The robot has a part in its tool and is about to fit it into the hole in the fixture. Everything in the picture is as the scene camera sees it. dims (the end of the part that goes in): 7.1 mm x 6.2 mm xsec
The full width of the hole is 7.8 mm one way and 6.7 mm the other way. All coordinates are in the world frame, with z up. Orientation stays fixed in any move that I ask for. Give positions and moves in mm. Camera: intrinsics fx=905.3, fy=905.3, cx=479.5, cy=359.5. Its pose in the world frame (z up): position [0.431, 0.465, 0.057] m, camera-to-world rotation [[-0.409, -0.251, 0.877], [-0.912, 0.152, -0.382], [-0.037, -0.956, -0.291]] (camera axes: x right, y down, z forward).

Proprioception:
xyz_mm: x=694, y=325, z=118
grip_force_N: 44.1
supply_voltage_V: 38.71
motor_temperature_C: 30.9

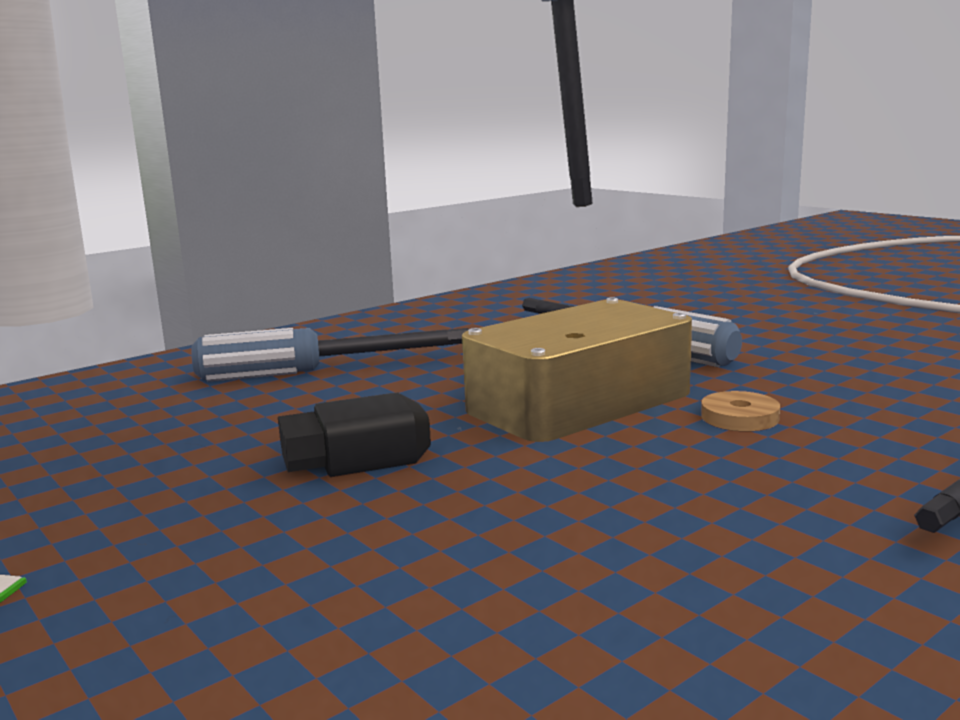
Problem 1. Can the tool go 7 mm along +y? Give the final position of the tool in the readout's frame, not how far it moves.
x=694, y=332, z=118
